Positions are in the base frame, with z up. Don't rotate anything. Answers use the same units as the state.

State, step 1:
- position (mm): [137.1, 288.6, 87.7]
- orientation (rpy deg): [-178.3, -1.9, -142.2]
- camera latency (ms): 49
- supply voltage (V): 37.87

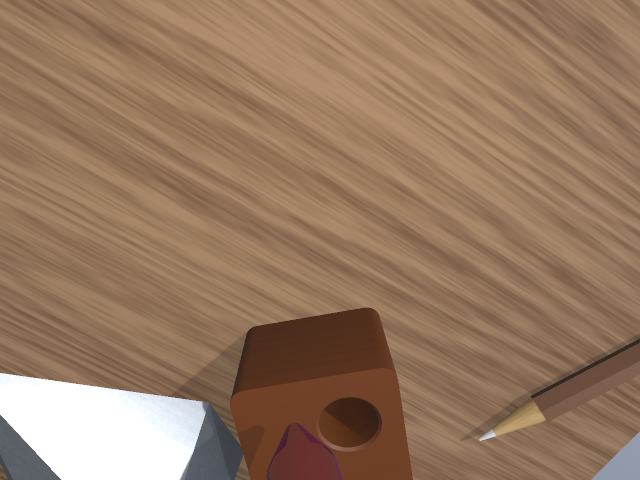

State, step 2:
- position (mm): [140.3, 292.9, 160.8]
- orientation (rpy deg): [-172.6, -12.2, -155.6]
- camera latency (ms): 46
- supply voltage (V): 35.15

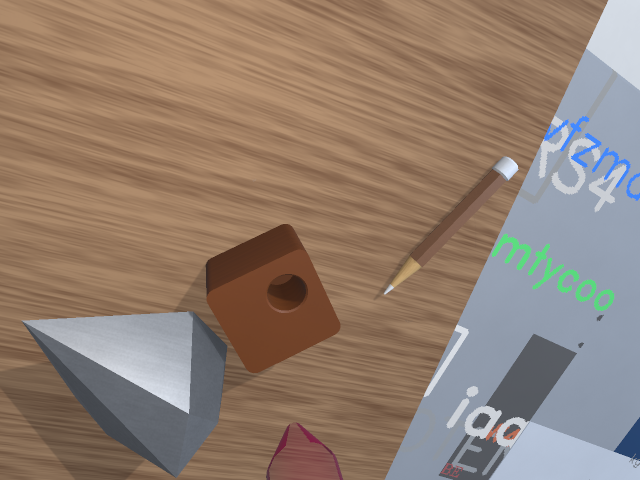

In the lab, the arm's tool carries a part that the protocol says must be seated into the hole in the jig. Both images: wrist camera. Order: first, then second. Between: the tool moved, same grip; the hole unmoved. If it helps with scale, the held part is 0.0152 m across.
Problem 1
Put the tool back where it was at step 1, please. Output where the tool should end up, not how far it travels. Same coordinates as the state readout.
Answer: [137.1, 288.6, 87.7]
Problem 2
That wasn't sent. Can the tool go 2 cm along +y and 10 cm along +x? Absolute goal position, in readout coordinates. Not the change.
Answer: [240.3, 312.9, 160.8]
